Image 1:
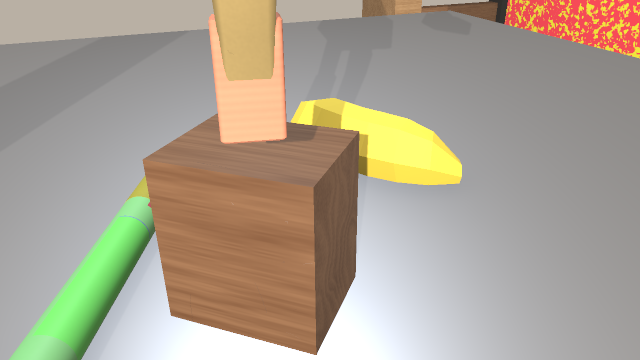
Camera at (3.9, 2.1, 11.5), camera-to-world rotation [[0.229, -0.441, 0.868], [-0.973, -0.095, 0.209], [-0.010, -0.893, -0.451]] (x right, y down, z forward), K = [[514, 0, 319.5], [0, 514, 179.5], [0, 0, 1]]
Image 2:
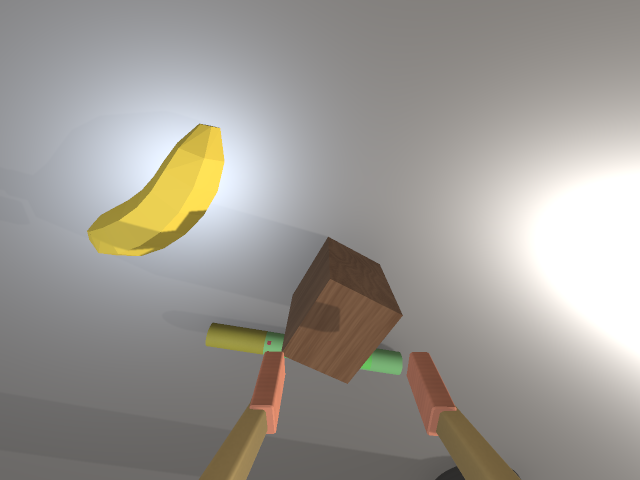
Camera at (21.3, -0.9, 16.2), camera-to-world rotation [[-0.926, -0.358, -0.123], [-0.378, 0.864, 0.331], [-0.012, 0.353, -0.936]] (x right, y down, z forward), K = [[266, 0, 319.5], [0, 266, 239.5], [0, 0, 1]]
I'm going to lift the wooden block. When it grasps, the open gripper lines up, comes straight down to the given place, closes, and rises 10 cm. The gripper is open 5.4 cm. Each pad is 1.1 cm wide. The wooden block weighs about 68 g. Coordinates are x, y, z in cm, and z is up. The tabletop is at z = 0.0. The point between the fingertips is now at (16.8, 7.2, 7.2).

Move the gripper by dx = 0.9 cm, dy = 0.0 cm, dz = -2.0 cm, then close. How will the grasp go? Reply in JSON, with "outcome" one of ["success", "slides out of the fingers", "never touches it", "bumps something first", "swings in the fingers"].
{"outcome": "bumps something first"}

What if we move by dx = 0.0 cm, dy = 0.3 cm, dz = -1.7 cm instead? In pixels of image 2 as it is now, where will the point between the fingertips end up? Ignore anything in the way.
(341, 341)

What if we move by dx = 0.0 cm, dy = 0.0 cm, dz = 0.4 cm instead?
(346, 370)
